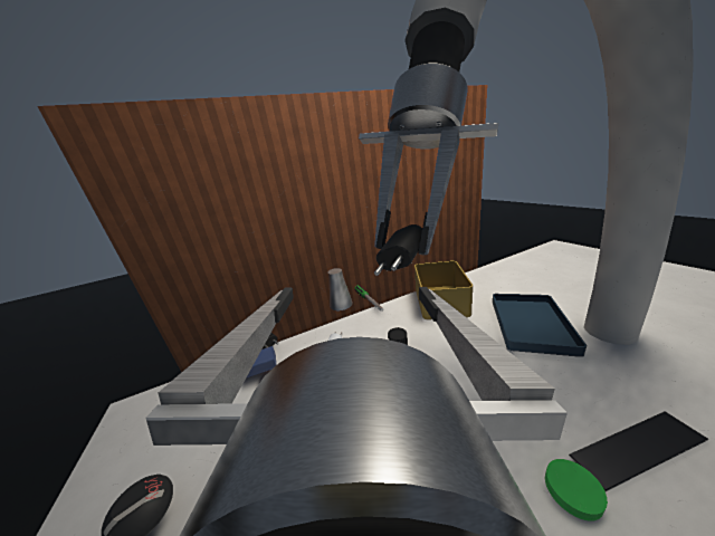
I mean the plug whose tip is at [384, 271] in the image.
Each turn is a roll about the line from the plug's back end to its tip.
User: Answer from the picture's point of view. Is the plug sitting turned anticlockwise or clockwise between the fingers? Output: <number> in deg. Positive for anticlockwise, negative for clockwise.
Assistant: 30

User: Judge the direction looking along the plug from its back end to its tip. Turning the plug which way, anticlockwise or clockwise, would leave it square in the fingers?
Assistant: anticlockwise
